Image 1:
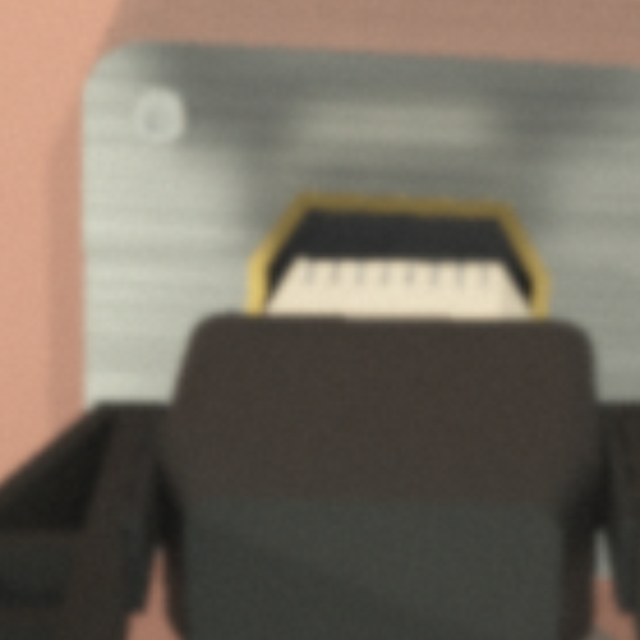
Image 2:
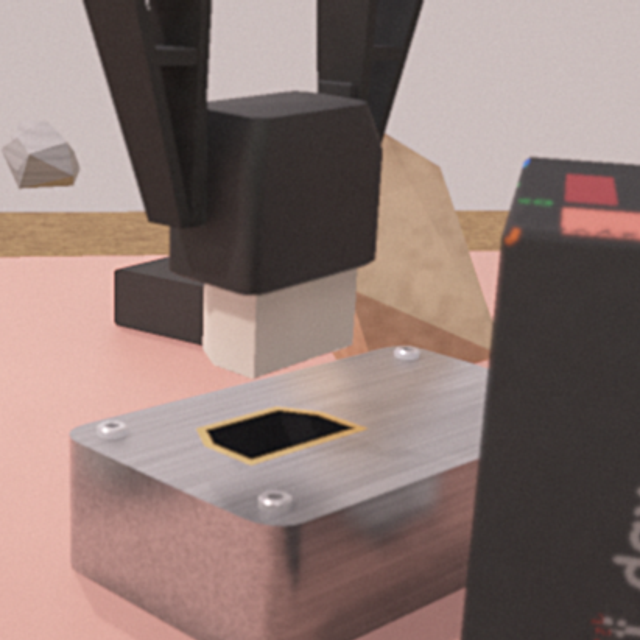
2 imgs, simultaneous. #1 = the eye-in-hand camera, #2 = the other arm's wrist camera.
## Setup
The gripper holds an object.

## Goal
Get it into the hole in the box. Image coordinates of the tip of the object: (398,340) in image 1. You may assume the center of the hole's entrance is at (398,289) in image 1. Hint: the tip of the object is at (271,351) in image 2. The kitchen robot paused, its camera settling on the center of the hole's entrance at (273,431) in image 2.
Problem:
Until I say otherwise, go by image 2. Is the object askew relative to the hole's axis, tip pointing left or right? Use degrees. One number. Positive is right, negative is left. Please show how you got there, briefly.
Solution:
Tip at (271,351)
30 mm back along its center line: (279,125)
If it were straight, that would be at (281,123)
The difference has a component of 1.4 px left
At about 7.93 px/mm, that's 1.4 / 7.93 = 0.2 mm
Its back end leans asin(0.2 / 30) = 0° that way
Final answer: 0

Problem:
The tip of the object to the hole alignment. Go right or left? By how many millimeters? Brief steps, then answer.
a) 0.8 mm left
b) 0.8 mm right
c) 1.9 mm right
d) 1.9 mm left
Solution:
Tip at (271,351), hole at (273,431)
Gap along the axis ≈ 11.2 mm
Pushed straight in, it lands at (268,429)
Its miss has a component of 5.6 px left
Scale that way ≈ 7.3 px/mm
Offset = 5.6 / 7.3 = 0.8 mm
Final answer: b

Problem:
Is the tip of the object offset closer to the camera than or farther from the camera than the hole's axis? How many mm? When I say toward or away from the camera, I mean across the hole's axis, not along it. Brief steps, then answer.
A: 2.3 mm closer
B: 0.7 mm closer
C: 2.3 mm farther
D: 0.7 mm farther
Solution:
Image 2: tip at (271,351), hole at (273,431)
Image 1: tip at (398,340), hole at (398,289)
Let g be the gap along the axis, d the offset away from image 2's camera, and s the offset to the right in image 2
s ≈ -0.8 mm
In image 2 it looks 10.8 mm out along the axis: 0.94 g + 0.34 d = 10.8
In image 1 it looks 3.5 mm out along the axis: 0.4 g - 0.61 d + 0.69 s = 3.5
Solving: g = 11.2 mm, d = 0.7 mm
Final answer: D

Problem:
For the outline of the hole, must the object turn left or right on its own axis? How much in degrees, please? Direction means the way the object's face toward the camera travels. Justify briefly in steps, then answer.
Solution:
Across its tip, its midline runs from (239,340) to (305,362)
Matched to the hole, that would run from (241,339) to (303,363)
So it's rolled about 3° right
Final answer: 3 degrees left

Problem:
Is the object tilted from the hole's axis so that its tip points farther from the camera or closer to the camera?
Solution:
Farther

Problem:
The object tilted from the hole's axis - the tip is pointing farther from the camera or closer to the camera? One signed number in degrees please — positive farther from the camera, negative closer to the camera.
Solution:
3

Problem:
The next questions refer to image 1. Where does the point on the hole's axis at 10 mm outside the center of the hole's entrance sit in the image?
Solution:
(398,346)

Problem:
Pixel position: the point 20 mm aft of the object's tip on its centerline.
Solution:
(383,485)

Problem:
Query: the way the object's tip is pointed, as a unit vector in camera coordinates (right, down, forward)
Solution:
[0.05, -0.50, 0.87]

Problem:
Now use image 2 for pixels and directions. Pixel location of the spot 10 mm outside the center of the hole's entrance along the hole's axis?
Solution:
(276,361)

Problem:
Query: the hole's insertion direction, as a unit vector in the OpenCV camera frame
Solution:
[-0.04, 0.94, 0.33]

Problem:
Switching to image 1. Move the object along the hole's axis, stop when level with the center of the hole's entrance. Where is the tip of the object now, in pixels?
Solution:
(398,276)

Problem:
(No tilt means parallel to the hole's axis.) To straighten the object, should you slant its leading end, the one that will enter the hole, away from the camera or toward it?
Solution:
away
